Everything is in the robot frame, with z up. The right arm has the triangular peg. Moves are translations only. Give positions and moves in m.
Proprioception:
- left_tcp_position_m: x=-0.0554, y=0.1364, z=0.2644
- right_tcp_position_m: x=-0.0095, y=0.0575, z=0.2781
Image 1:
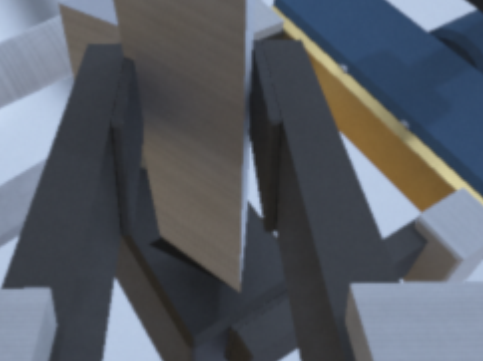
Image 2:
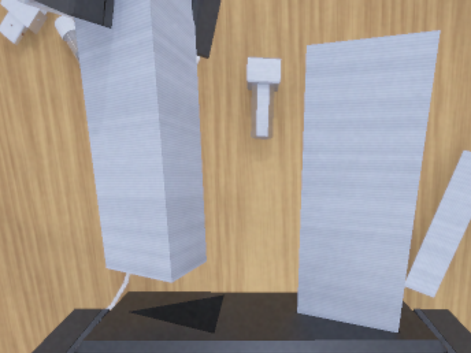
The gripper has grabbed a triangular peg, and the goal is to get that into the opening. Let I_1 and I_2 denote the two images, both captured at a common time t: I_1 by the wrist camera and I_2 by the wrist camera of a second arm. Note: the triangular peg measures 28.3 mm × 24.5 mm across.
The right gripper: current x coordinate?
-0.0095 m
